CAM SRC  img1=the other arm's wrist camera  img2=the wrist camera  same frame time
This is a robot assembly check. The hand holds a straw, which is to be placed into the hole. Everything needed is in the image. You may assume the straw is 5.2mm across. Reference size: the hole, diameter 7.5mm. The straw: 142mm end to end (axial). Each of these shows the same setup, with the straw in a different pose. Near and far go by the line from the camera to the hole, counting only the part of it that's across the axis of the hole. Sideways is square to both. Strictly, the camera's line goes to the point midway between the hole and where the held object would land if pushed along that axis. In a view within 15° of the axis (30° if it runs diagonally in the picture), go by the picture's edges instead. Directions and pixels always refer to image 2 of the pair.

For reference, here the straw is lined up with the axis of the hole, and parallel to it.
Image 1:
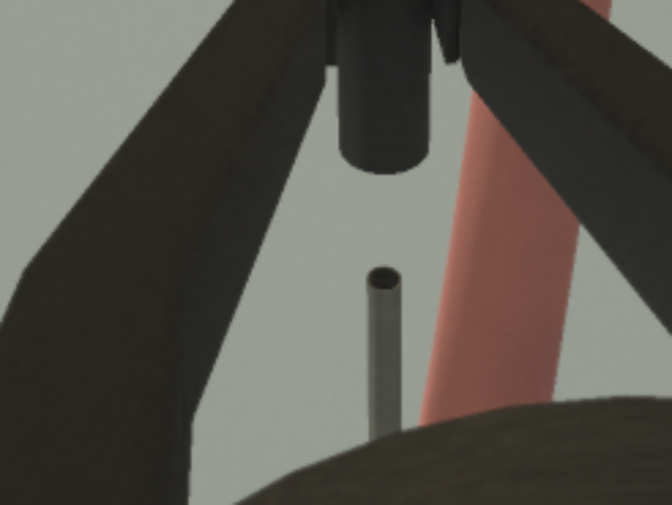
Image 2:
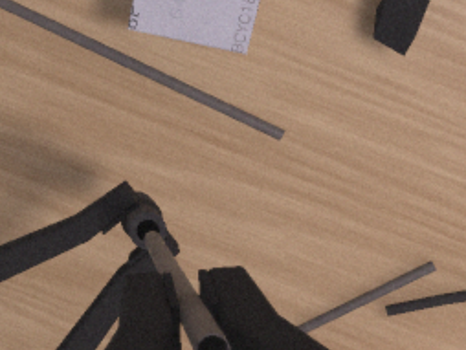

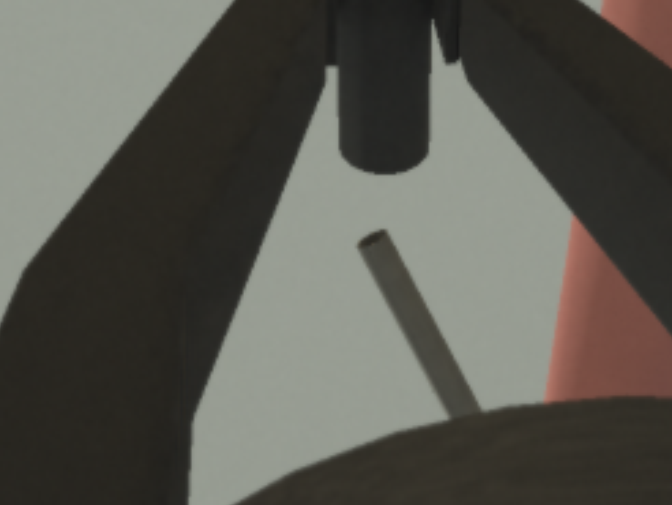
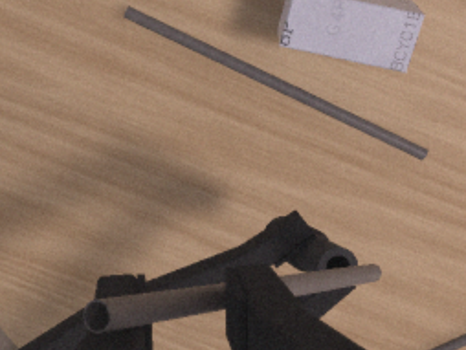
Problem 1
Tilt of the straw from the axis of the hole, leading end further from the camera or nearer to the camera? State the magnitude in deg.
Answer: Further, 33°
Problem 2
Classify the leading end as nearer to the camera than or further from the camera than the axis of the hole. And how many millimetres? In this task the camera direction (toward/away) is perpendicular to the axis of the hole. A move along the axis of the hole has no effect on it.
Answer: Further, 2.9 mm
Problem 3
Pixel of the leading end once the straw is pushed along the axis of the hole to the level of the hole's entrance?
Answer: x=352, y=262
